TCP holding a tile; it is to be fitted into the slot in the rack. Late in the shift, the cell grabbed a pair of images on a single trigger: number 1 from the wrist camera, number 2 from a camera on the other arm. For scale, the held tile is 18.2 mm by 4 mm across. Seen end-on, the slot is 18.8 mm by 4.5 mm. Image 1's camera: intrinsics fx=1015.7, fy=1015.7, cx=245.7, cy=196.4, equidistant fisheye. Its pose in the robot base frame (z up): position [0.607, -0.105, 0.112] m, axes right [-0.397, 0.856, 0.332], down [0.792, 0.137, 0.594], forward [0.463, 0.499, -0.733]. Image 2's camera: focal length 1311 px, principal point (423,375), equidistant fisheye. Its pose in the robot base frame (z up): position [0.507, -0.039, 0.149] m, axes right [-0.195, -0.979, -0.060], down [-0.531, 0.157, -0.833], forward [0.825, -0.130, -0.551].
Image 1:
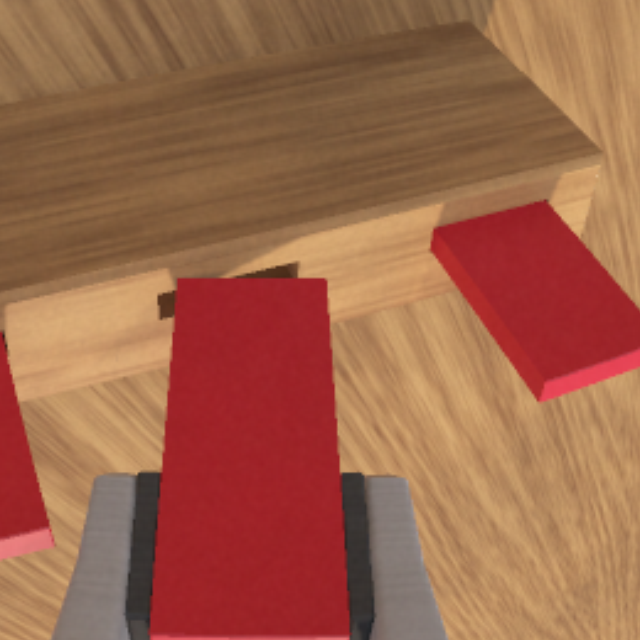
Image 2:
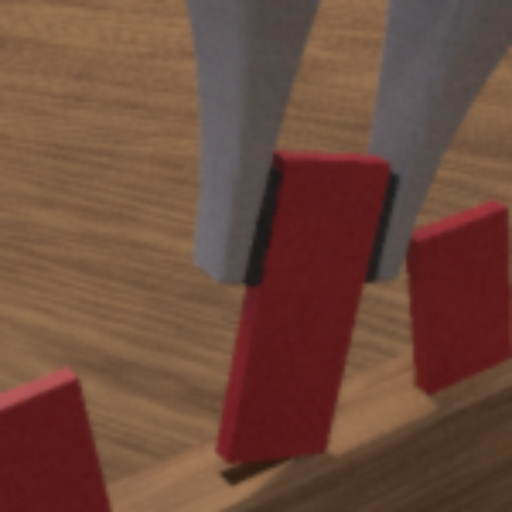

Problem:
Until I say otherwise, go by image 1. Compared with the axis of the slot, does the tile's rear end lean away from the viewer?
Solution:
No
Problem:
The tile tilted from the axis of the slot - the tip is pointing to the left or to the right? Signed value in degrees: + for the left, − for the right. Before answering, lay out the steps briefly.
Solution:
Tip at (252,288)
30 mm back along its center line: (250,487)
If it were straight, that would be at (348,475)
The difference has a component of 91.7 px to the left
At about 9.63 px/mm, that's 91.7 / 9.63 = 9.5 mm
Its rear end leans asin(9.5 / 30) = 18° that way, so its tip points to the right
Answer: -18
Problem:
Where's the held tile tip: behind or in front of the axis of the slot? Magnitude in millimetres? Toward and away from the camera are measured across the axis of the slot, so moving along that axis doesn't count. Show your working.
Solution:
Image 1: tip at (252,288), slot at (229,290)
Image 2: tip at (271,453), slot at (275,457)
Let g be the gap along the axis, d the offset away from image 1's camera, and s the offset to the right in image 1
s ≈ 2.6 mm
In image 1 it looks 1.0 mm out along the axis: 0.73 g + 0.68 d - 0.01 s = 1.0
In image 2 it looks -0.6 mm across the axis (right is positive): -0.69 d - 0.72 s = -0.6
Solving: g = 3.1 mm, d = -1.8 mm
Answer: In front, 1.8 mm
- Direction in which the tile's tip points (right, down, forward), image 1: [0.01, -0.62, 0.79]
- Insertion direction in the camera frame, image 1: [-0.33, -0.59, 0.73]
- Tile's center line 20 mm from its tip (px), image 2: (295,337)
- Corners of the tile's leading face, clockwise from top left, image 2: (214,452), (312,442), (325,453), (227,465)
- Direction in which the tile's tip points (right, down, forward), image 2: [-0.23, 0.90, 0.37]
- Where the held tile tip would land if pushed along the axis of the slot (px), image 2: (273,469)
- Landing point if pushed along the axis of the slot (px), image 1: (243,272)
